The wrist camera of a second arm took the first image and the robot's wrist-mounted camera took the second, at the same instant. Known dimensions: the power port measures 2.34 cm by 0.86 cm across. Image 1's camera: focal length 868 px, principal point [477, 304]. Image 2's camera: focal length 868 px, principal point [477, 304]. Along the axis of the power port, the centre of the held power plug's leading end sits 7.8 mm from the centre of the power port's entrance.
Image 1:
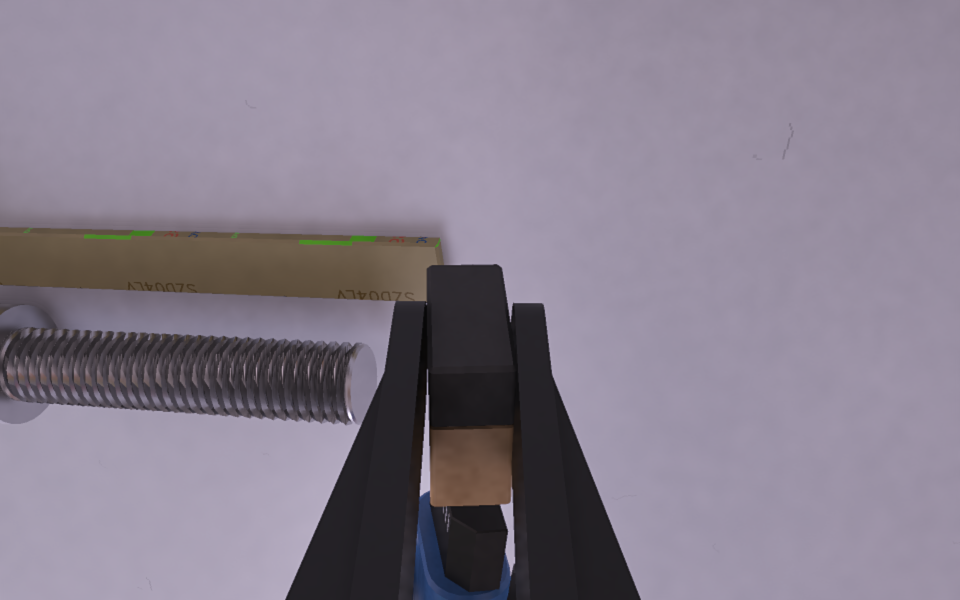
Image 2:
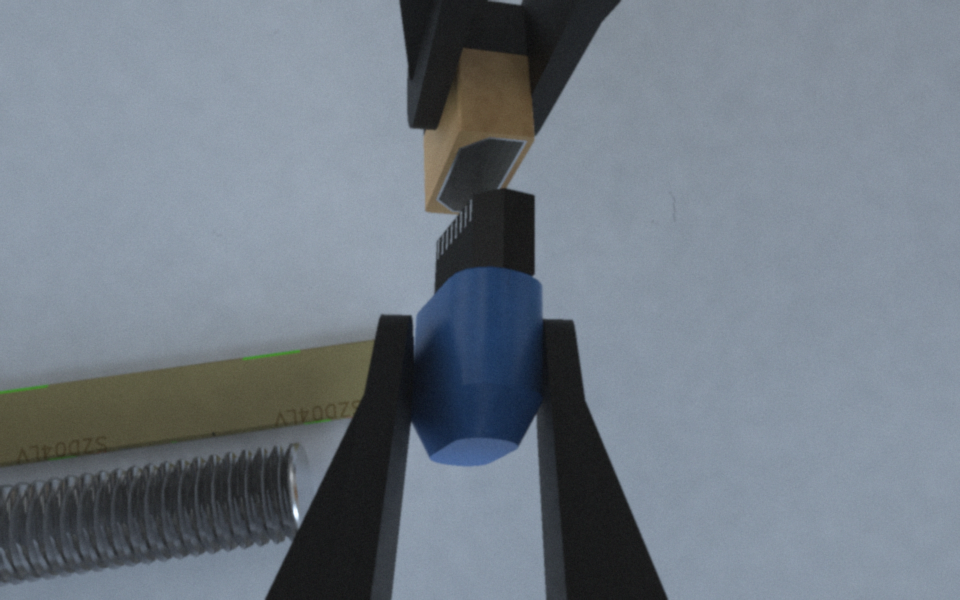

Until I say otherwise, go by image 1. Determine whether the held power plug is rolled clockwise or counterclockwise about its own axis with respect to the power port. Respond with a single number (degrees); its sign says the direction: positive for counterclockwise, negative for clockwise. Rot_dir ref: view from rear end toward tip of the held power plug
-8
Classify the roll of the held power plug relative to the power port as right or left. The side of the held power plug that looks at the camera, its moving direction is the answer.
right
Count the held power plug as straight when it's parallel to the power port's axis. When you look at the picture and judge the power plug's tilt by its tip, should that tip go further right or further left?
The tip should go further left.
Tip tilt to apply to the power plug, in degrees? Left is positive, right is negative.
+4°
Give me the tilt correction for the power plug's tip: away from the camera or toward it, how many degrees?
Toward the camera, 2°
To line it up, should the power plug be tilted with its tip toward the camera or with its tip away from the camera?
Tilt it 2° with its tip toward the camera.
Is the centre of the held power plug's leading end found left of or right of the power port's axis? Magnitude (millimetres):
0 mm
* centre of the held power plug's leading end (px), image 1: [467, 478]
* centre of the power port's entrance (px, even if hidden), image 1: [466, 441]
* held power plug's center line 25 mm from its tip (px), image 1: [455, 587]
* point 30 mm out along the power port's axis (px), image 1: [465, 572]
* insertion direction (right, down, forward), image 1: [0.02, -0.84, -0.55]
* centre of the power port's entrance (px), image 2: [475, 177]
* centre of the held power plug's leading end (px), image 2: [479, 223]
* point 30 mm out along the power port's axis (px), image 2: [484, 361]
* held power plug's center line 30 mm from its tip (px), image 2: [473, 411]
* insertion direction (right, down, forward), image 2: [-0.04, -0.94, 0.35]
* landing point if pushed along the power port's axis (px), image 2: [476, 178]
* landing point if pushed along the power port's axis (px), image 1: [467, 441]
